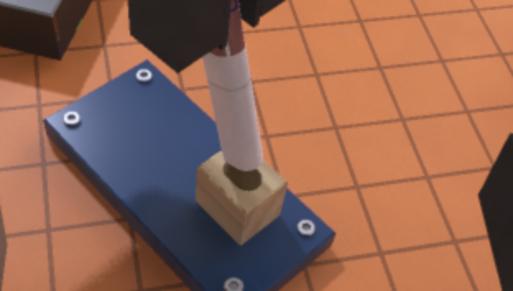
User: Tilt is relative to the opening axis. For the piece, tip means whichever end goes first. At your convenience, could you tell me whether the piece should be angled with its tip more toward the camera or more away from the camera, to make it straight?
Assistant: Away
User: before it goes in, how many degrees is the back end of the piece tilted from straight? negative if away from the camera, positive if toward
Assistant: -12°
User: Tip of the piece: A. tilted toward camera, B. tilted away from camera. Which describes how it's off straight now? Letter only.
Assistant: A
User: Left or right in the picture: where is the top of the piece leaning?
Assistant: Left
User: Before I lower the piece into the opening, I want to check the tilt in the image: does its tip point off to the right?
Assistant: Yes
